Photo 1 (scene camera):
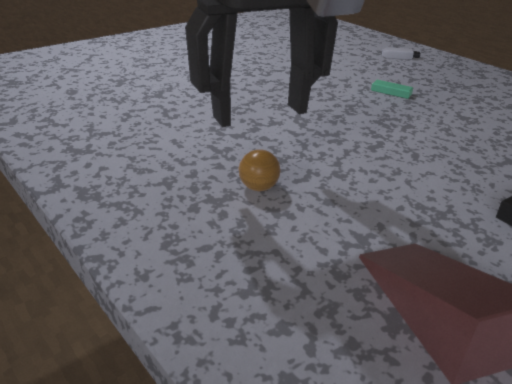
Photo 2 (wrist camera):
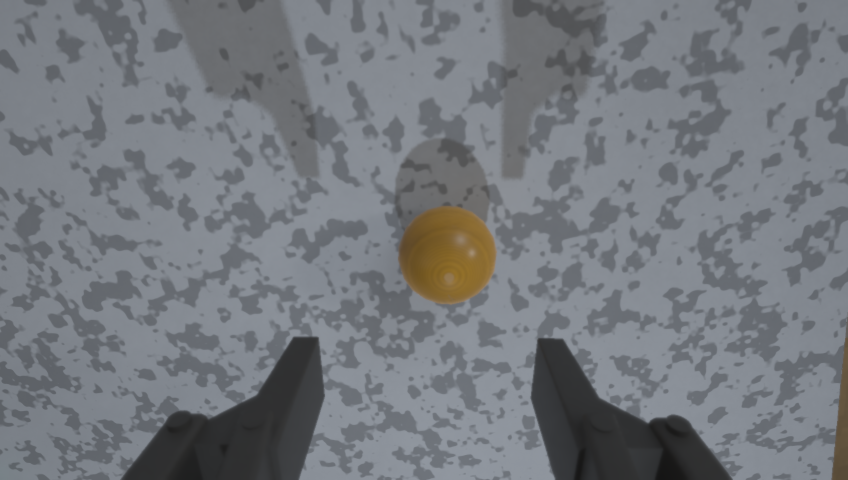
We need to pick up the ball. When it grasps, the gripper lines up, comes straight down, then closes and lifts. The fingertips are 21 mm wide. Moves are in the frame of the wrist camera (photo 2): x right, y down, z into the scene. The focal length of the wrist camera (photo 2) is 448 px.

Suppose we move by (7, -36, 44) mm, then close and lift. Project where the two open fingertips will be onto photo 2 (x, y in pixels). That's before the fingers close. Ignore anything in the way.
(366, 239) and (523, 240)

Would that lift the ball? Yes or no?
Yes
